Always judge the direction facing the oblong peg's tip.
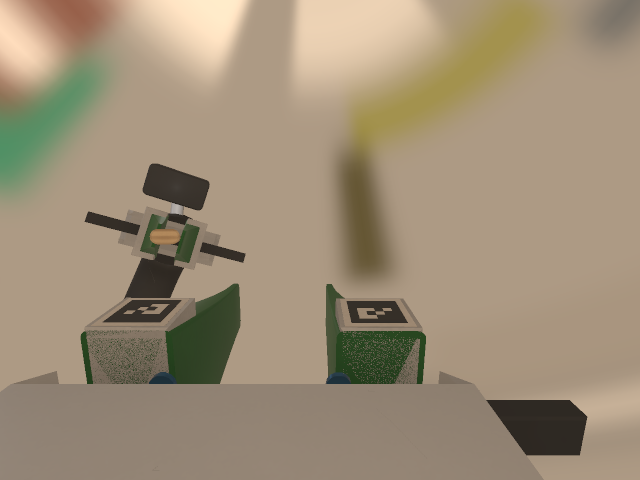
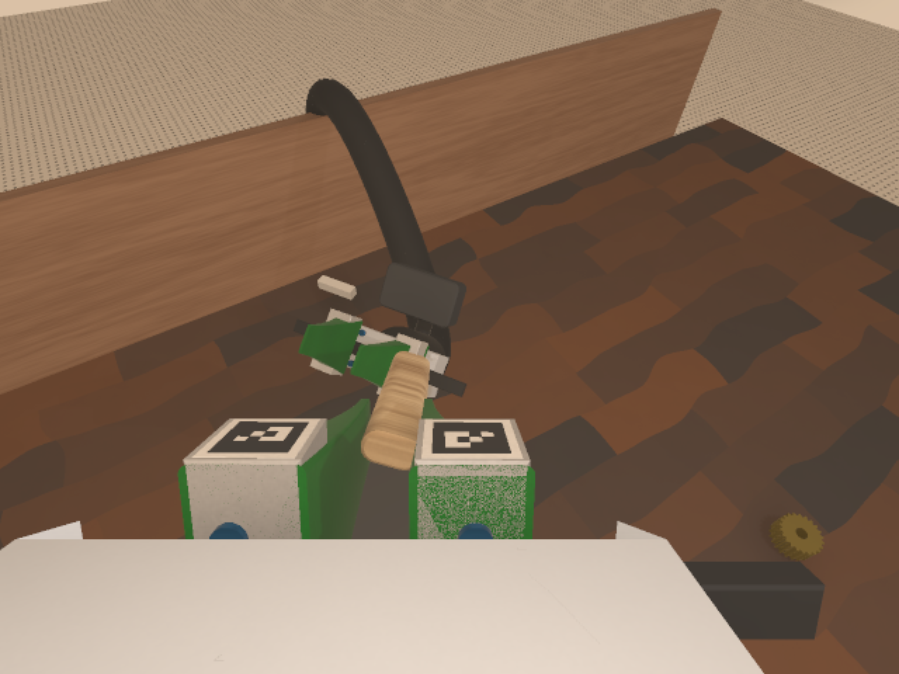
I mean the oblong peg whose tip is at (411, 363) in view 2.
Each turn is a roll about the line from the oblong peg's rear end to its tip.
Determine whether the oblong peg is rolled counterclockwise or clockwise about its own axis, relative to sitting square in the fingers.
counterclockwise
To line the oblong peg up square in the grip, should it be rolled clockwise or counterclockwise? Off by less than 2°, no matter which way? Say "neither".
clockwise
